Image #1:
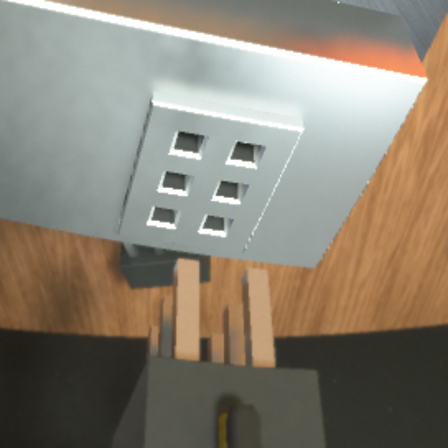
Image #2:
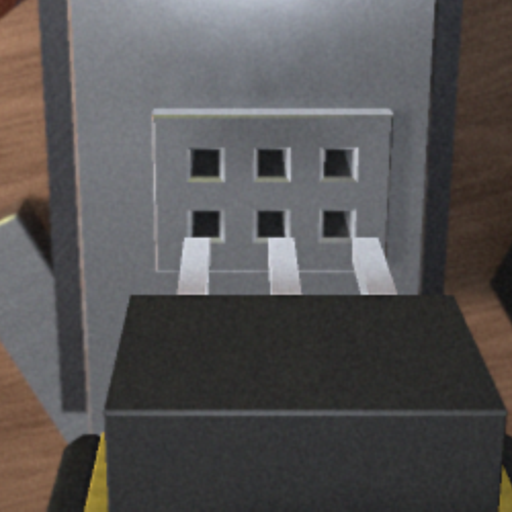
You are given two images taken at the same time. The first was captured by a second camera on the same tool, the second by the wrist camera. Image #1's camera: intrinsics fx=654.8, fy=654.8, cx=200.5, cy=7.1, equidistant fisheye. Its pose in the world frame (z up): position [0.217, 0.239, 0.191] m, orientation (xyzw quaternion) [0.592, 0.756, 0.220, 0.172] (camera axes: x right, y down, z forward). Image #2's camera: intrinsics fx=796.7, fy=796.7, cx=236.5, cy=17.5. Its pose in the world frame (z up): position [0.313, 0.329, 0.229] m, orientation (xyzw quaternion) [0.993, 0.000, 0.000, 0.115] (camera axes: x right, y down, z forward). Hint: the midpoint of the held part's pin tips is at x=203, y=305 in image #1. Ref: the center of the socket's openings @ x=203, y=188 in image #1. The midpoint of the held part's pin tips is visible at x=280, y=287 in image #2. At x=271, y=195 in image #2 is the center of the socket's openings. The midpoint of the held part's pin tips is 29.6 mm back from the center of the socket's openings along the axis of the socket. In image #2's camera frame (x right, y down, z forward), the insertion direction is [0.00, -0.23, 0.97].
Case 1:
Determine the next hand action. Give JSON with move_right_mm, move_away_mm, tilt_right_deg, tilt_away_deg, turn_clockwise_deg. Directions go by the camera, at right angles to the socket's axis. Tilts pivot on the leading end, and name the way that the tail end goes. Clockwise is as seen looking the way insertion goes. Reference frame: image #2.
{"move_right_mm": 0.0, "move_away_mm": 0.0, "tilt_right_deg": 0, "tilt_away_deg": 0, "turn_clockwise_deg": 0}

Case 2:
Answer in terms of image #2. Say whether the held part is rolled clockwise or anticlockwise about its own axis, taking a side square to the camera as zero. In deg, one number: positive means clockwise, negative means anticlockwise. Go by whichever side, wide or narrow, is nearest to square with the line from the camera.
+6

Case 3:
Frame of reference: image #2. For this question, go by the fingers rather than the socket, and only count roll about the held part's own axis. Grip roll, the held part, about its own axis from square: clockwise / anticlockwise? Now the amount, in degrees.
0°

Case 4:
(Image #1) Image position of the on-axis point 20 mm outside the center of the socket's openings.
x=203, y=263

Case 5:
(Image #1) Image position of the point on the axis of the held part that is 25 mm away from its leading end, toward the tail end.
x=203, y=429

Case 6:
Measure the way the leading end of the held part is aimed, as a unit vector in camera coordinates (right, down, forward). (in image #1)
[0.00, -0.54, 0.84]

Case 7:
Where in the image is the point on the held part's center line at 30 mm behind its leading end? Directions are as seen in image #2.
x=295, y=441

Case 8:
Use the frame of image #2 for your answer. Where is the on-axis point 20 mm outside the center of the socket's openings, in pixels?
x=277, y=252

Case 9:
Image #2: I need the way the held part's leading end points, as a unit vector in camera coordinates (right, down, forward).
[0.00, -0.23, 0.97]

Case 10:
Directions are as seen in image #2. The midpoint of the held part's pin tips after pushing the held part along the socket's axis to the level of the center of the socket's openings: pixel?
x=271, y=195

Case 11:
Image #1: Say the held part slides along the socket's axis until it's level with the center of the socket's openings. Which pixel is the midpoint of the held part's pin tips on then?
x=203, y=188

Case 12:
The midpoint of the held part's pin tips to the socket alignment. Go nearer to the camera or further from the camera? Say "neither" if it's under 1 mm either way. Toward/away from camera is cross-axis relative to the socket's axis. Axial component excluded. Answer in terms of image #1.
neither

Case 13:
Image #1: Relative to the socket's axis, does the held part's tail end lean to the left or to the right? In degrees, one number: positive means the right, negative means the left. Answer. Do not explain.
0
